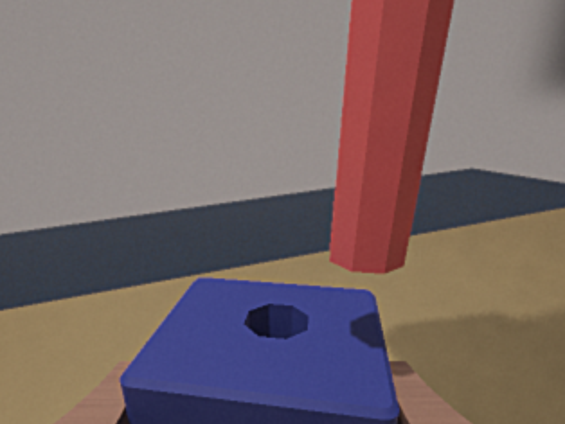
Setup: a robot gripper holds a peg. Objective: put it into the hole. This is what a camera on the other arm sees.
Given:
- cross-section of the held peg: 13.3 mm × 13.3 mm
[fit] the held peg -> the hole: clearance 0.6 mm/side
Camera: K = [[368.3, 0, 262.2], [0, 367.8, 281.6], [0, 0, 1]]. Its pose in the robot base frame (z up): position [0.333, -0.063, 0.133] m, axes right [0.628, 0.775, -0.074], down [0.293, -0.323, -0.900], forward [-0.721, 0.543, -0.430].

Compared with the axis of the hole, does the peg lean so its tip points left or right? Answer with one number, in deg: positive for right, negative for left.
0
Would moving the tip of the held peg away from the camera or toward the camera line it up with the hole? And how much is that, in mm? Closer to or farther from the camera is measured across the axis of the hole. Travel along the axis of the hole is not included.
Away, 5.5 mm
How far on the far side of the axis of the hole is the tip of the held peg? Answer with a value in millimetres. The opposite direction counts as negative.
-5.5
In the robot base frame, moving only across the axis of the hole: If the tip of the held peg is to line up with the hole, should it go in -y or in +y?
-y
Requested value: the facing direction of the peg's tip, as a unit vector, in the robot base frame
[-0.07, -0.03, -1.00]
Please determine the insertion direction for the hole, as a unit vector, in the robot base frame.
[-0.06, -0.05, -1.00]
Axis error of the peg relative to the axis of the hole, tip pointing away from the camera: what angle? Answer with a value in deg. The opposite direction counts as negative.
1
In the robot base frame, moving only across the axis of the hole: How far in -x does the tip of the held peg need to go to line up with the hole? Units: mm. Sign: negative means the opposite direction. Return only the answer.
16.5
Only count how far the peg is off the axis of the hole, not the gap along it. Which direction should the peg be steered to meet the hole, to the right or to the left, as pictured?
It should be steered to the left.
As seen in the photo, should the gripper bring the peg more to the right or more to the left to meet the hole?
It should bring it more to the left.
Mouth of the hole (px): (276, 320)
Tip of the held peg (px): (365, 258)
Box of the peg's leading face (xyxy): [329, 244, 403, 273]
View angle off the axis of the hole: 58°
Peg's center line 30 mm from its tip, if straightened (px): (389, 76)
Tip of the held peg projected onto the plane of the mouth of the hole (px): (354, 340)
